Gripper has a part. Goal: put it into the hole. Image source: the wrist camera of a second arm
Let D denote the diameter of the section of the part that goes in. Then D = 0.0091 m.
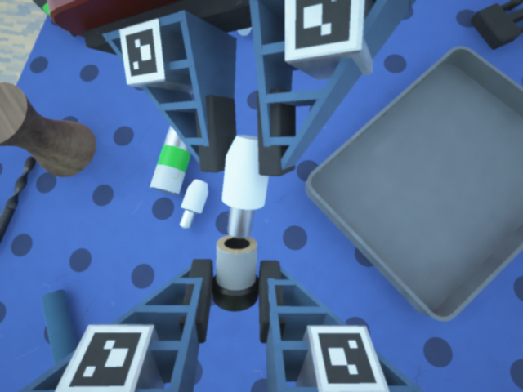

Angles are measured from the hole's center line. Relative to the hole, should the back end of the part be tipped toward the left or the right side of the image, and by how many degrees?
Toward the left side, 5 degrees

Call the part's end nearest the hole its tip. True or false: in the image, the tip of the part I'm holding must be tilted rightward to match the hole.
True

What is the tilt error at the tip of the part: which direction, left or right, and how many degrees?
Left, 5°

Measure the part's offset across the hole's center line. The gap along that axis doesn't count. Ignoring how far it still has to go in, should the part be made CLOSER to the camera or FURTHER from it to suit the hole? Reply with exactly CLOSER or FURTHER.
CLOSER

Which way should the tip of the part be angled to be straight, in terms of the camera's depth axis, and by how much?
Toward the camera, 3°

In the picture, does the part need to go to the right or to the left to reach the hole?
It needs to go to the left.
